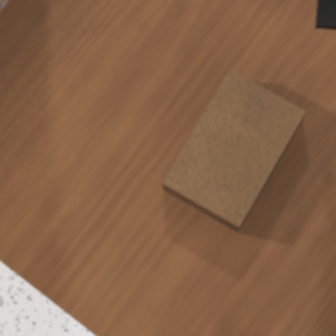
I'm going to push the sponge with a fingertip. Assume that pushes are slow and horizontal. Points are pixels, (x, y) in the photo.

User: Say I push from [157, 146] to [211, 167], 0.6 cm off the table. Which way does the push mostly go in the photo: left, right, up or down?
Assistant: right

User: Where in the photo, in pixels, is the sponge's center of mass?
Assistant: [234, 151]

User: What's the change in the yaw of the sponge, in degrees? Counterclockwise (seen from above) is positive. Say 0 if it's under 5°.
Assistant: 25
